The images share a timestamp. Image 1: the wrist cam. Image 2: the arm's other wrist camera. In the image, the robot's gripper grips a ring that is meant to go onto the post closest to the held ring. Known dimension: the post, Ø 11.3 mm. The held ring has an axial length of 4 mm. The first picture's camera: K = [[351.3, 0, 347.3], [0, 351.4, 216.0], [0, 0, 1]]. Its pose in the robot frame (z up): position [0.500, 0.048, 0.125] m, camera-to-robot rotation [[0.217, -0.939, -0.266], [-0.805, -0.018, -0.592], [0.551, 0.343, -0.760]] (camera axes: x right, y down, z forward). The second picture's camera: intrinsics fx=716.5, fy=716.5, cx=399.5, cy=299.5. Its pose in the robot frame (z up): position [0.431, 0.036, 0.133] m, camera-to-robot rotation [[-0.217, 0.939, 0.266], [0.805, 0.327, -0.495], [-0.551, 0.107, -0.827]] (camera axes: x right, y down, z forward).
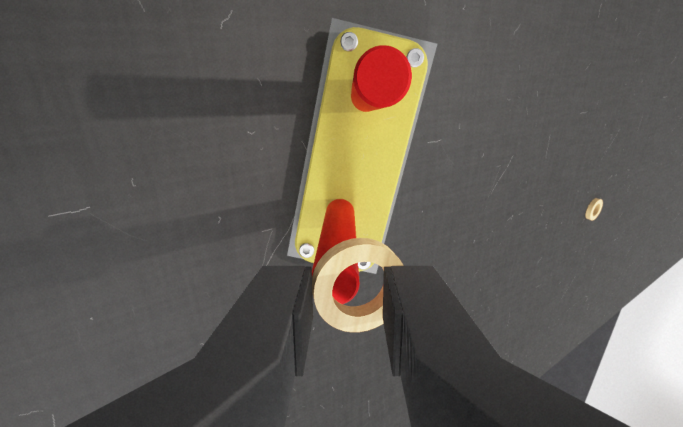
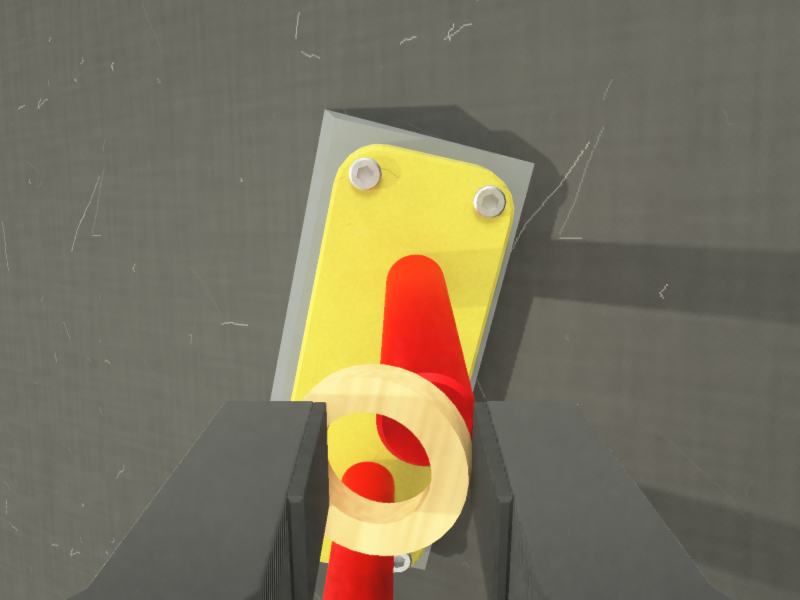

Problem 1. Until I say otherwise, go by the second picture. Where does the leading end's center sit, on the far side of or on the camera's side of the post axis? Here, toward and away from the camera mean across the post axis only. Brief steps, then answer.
The second picture: leading end at [381, 450], post at [427, 423]
The first picture: leading end at [356, 280], post at [334, 284]
Let g be the gap along the axis, d the offset away from the second picture's camera, and s the offset to the right in the second picture
s ≈ -5.0 mm
In the second picture it looks 2.5 mm out along the axis: 0.43 g + 0.9 d + 0.07 s = 2.5
In the first picture it looks -1.2 mm out along the axis: 0.45 g - 0.89 d + 0.09 s = -1.2
Solving: g = 2.4 mm, d = 2.0 mm
=> far side
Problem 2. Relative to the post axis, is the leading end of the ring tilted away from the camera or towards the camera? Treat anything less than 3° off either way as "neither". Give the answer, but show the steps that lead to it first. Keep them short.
Leading end at [381, 450]
10 mm back along its center line: [354, 498]
If it were straight, that would be at [378, 501]
The difference has a component of 1.6 px towards the camera
At about 9.45 px/mm, that's 1.6 / 9.45 = 0.2 mm
Its tail end leans asin(0.2 / 10) = 1° that way, so its leading end points away from the camera
=> neither
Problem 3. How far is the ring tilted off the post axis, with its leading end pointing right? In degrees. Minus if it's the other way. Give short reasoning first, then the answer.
Leading end at [381, 450]
10 mm back along its center line: [354, 498]
If it were straight, that would be at [378, 501]
The difference has a component of 24.1 px left
At about 10.67 px/mm, that's 24.1 / 10.67 = 2.3 mm
Its tail end leans asin(2.3 / 10) = 13° that way, so its leading end points right
=> 13
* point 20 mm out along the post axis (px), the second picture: [436, 529]
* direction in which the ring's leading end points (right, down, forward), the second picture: [0.23, -0.25, 0.94]
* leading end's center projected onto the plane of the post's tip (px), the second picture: [381, 440]
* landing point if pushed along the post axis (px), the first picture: [356, 276]
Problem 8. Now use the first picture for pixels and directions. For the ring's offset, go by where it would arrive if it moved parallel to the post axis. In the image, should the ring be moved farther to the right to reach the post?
No
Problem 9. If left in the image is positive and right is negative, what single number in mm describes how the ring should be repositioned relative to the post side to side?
+4.9 mm
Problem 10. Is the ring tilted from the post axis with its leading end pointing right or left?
left
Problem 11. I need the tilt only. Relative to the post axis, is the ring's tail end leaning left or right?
right
